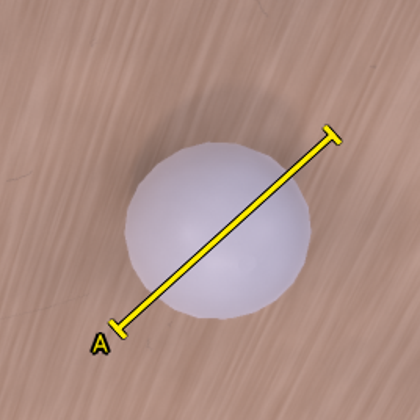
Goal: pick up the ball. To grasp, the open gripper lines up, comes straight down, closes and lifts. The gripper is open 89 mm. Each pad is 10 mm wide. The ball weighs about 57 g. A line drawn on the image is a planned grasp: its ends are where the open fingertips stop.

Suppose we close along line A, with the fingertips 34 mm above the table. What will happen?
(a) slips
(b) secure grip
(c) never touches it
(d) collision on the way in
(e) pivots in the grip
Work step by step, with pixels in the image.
Open fingertips: (117, 329) and (332, 135)
Way in: clear.
The fingers overlap it by 23 mm from their tips.
Width at the pads: 55 mm
Once gripped, the pads press on it about 10° from head-on.
Weight: about 57 g
Center of mass: (214, 231), 0 mm horizontally from the middle of where it's gripped
The pads can hold that.
Answer: b
